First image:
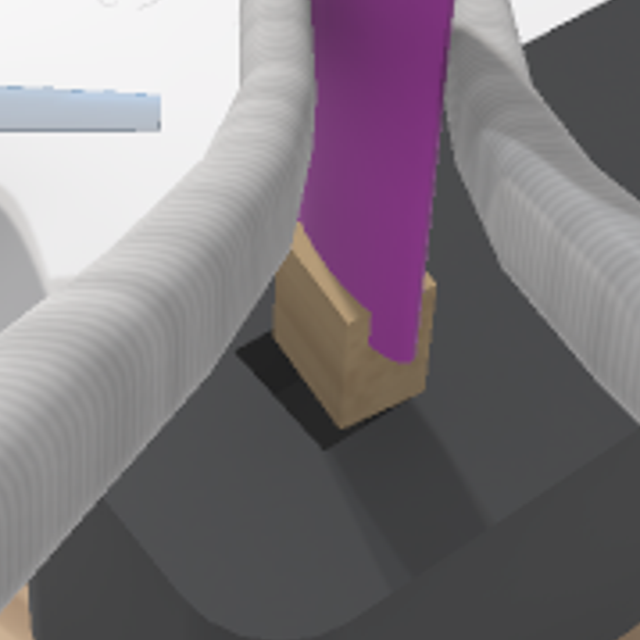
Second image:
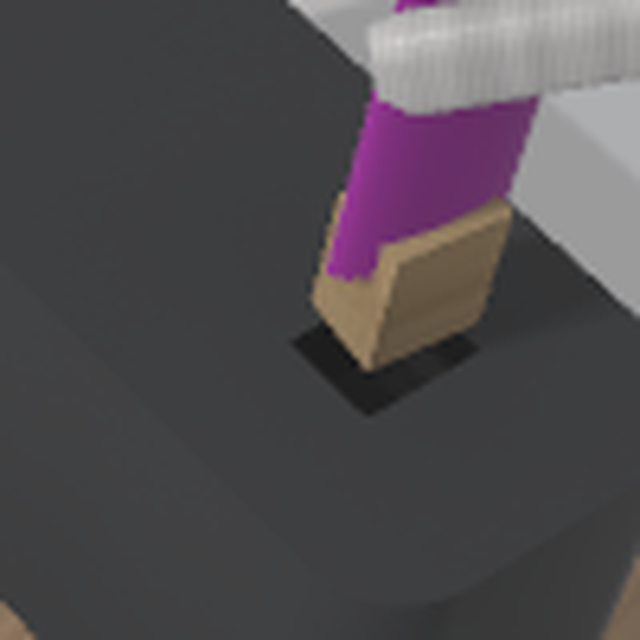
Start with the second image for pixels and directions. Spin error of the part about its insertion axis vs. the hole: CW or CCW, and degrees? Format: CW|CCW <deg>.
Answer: CW 8

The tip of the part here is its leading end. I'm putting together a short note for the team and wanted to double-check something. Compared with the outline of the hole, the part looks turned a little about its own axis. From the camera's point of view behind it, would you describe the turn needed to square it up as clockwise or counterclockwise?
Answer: Counterclockwise

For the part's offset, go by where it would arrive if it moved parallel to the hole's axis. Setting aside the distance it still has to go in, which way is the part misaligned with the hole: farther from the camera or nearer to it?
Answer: Farther

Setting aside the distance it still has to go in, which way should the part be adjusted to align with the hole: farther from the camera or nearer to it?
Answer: Nearer

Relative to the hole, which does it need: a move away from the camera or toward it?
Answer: toward

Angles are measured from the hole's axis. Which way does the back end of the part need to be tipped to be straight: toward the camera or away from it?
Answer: The back end needs to be tipped away from the camera.

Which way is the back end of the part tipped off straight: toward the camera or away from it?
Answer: The back end is tipped toward the camera.
